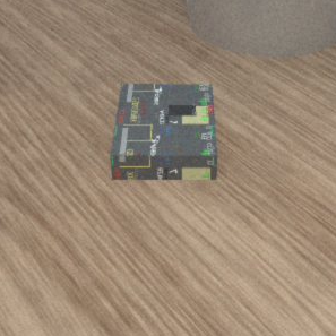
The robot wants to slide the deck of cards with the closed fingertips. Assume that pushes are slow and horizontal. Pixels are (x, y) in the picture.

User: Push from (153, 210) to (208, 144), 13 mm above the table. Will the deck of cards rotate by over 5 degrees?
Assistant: Yes.
